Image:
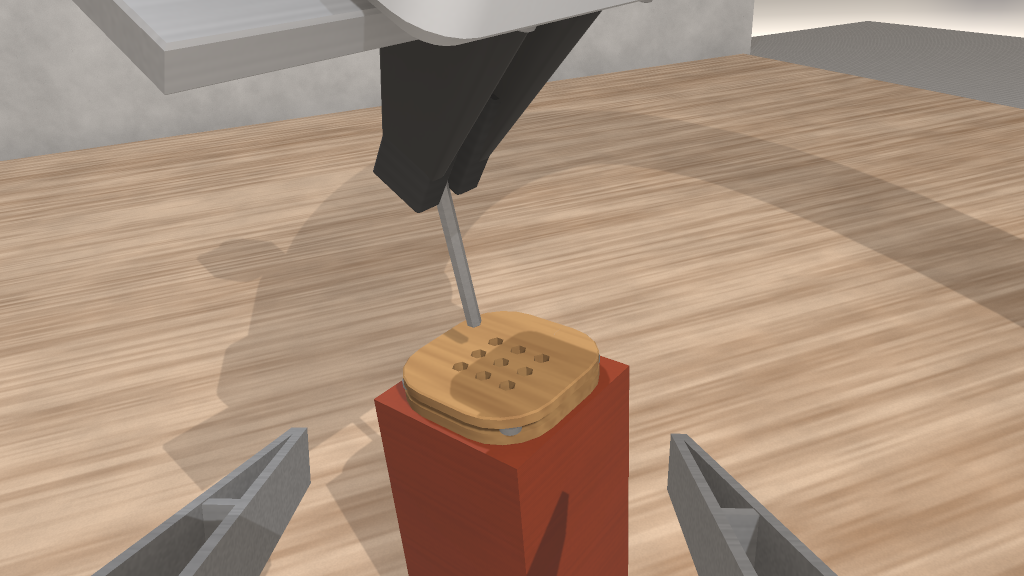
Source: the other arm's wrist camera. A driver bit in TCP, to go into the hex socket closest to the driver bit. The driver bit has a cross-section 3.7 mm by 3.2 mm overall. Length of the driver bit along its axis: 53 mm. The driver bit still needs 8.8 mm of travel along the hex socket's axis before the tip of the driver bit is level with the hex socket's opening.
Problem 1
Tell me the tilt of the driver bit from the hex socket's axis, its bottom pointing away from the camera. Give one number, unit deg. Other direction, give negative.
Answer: 7
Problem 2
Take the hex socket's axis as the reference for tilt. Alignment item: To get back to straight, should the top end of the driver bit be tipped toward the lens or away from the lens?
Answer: The top end should be tipped 7° away from the lens.
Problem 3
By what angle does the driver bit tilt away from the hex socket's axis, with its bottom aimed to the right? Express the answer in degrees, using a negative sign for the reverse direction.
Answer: 6
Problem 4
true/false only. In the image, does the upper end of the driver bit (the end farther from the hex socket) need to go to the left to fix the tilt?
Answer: false
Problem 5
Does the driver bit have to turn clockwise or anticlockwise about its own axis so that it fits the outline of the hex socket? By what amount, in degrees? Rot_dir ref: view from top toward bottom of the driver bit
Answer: Unclear from this view: somewhere between 11° clockwise and 19° anticlockwise. I'd look again from closer, or from another side.
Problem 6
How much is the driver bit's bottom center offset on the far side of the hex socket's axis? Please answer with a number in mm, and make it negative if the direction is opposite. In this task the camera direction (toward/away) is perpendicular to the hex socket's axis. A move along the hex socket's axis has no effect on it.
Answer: -0.1
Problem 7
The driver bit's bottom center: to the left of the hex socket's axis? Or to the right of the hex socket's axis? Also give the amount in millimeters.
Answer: 0.1 mm left
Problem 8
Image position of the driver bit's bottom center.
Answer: (474, 323)
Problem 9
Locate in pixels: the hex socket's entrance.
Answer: (478, 353)
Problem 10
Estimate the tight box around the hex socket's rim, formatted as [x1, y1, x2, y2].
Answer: [470, 349, 486, 358]
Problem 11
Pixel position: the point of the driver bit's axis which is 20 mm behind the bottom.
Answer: (457, 254)
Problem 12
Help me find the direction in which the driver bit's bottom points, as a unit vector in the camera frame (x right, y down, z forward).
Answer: [0.17, 0.81, 0.56]
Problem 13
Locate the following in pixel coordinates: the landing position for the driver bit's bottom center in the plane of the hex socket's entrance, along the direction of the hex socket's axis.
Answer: (478, 354)
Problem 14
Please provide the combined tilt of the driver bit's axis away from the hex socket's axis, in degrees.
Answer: 9
